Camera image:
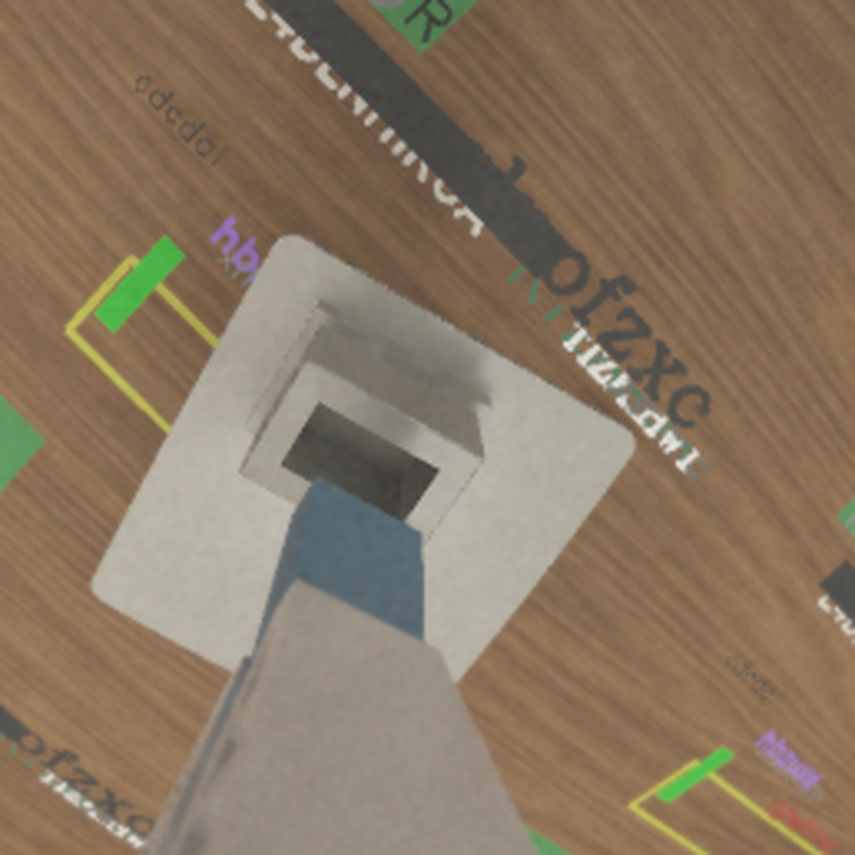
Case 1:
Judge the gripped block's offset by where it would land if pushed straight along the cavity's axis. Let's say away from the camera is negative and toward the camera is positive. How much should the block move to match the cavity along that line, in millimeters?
-1.6 mm
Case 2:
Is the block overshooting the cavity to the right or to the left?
right
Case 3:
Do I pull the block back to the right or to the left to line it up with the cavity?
left
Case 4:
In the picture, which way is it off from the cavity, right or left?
right
